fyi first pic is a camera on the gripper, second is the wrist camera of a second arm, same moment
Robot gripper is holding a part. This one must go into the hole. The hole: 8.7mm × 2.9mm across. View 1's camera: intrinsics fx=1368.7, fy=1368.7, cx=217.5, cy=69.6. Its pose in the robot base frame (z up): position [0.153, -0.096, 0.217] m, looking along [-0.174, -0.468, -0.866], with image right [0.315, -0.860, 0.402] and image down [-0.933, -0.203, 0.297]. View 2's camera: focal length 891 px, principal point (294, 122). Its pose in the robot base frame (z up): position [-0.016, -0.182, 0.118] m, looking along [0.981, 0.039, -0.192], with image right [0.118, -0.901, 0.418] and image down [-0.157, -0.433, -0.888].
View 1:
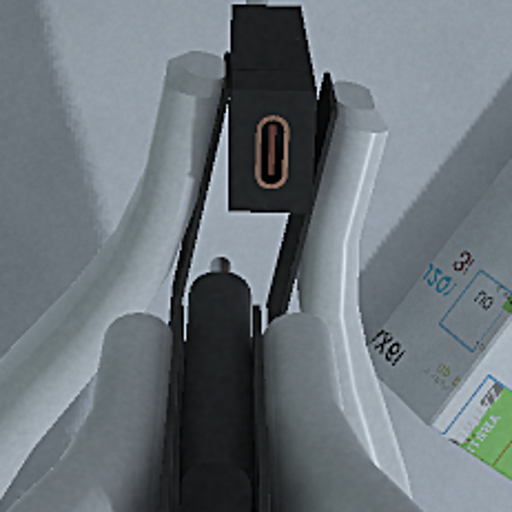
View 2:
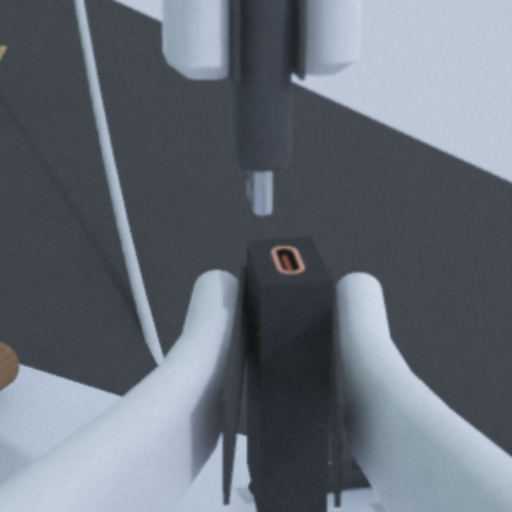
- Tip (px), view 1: (220, 286)
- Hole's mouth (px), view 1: (272, 152)
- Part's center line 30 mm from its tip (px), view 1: (217, 437)
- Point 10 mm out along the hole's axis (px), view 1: (274, 182)
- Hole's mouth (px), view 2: (287, 259)
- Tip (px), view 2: (259, 204)
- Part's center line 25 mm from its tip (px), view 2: (260, 22)
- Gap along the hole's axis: 14.0 mm
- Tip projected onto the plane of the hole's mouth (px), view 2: (258, 298)
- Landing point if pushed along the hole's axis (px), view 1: (221, 237)

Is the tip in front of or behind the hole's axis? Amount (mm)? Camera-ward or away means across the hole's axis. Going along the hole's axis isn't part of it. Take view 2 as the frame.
In front, 12.7 mm

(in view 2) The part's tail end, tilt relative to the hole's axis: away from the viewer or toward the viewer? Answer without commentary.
Toward

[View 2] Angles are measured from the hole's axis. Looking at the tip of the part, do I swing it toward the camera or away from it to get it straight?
Toward

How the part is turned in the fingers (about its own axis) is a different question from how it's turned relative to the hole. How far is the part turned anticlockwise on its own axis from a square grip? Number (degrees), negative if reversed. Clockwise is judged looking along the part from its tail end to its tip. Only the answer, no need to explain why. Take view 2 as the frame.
0

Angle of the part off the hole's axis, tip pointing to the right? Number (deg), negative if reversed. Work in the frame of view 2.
0

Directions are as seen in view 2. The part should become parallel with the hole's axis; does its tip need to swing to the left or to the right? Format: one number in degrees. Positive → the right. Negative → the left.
0
